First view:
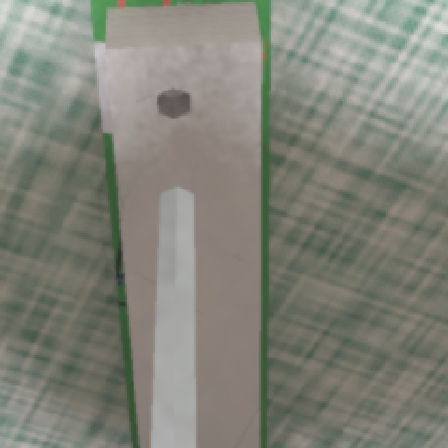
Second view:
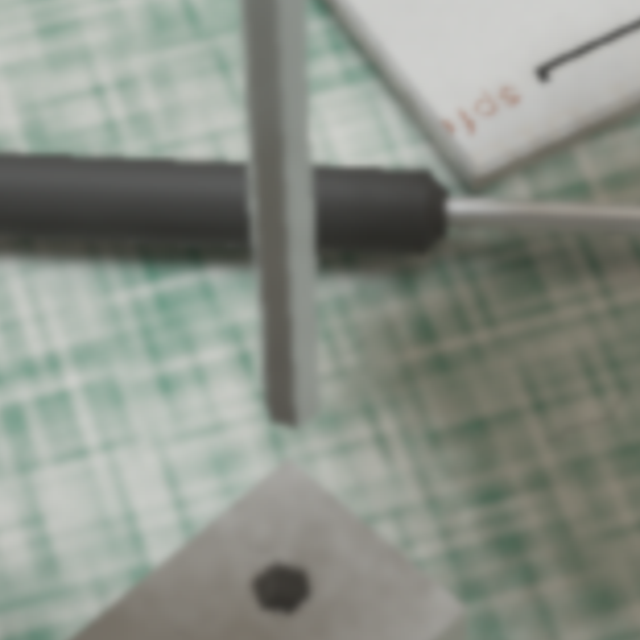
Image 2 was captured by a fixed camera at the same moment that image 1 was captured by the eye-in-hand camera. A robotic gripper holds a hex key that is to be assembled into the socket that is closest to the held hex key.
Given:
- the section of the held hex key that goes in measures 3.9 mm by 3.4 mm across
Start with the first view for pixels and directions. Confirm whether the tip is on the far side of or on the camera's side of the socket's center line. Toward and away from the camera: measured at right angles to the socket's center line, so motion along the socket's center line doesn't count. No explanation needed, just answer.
camera's side
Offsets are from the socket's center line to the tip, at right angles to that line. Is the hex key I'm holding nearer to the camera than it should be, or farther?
It's nearer than it should be.
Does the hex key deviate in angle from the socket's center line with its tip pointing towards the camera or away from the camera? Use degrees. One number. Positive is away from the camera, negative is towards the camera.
+1
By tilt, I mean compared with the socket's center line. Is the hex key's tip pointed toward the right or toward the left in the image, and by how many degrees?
Toward the right, 2°
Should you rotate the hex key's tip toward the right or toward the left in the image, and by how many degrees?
Toward the left, 2°
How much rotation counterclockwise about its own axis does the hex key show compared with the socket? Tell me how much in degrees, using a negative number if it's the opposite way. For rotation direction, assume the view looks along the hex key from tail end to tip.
-3
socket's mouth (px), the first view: (173, 104)
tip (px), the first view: (177, 200)
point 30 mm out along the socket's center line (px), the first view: (181, 280)
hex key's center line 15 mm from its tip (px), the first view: (175, 302)
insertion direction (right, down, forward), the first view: [-0.02, -0.56, 0.83]
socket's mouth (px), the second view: (281, 587)
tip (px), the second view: (291, 407)
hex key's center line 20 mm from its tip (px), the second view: (281, 202)
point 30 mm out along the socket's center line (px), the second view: (269, 332)
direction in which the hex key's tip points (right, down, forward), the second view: [0.06, 0.58, 0.81]
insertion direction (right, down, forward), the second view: [0.06, 0.55, 0.83]
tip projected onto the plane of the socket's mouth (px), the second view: (297, 572)
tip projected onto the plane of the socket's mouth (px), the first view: (172, 92)
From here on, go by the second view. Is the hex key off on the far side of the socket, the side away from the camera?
Yes
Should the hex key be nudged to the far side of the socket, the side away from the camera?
No
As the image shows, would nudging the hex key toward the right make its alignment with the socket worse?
Yes
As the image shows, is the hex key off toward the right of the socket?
Yes
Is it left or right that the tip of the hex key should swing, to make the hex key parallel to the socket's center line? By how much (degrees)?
0°
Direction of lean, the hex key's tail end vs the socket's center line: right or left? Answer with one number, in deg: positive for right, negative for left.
0
